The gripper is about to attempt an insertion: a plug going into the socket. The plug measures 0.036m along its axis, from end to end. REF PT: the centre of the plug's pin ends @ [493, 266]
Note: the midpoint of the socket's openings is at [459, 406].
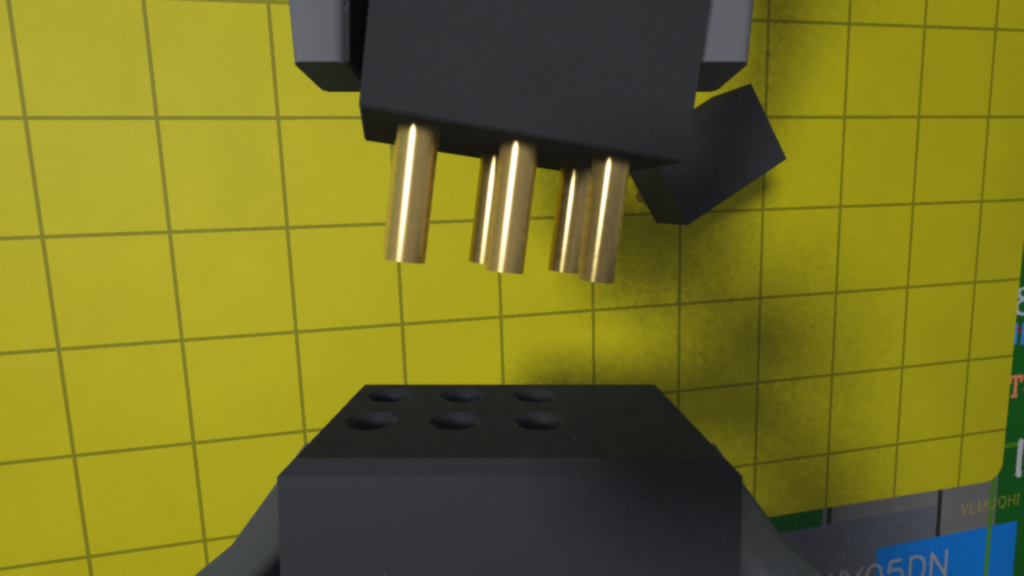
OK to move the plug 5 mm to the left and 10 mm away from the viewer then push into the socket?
No. Swing the plug's rear end 7.0 degrees to the left, pivoting on its leading end. Roll it 14.0 degrees clockwise, as seen from its rear end. Then make that move, and slide it straight in.

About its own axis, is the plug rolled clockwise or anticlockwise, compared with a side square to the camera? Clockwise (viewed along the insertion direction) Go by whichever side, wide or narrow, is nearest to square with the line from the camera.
Anticlockwise

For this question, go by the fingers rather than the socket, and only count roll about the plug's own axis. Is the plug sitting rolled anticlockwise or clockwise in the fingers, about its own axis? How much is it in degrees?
Anticlockwise, 14.0 degrees

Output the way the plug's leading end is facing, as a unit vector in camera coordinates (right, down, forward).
[-0.12, 0.99, 0.07]

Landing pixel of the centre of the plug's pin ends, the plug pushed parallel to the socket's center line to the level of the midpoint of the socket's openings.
[494, 430]

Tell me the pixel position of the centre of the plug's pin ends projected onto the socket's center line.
[458, 262]

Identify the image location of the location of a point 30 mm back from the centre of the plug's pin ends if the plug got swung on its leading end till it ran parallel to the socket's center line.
[493, 33]
